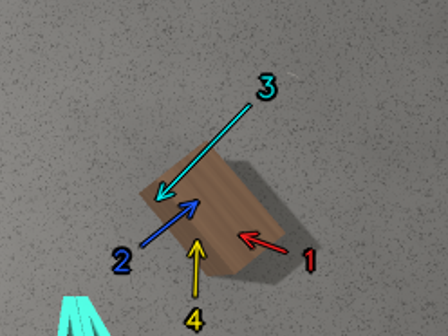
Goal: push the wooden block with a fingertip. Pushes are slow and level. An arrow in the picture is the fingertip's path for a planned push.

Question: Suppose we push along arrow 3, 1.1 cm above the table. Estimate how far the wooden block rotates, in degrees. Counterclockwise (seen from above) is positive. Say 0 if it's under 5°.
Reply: 66
